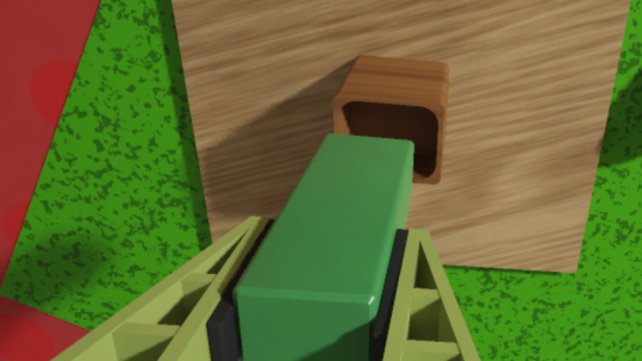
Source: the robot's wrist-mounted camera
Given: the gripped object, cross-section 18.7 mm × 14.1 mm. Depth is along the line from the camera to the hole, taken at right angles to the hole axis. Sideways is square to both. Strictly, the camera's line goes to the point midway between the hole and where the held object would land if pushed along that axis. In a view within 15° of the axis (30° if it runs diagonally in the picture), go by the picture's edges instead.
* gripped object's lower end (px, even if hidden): (370, 165)
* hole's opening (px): (388, 141)
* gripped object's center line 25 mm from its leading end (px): (349, 220)
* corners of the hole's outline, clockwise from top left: (338, 99), (439, 107), (435, 180), (340, 173)
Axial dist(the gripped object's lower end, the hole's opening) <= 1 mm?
no
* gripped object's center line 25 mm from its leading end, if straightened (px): (349, 226)
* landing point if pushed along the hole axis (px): (389, 107)
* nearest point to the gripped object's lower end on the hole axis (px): (369, 204)
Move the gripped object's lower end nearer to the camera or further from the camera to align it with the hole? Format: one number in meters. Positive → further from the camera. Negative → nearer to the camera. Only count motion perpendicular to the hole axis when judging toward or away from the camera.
0.010
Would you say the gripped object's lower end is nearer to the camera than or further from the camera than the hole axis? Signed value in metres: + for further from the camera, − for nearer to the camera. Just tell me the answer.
-0.010
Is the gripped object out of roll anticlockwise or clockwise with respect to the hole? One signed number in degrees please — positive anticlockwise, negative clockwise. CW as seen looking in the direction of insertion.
-1
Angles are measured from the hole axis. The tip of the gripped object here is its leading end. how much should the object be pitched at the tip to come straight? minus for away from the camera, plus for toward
+3°
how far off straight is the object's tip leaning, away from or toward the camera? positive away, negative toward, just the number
+3°
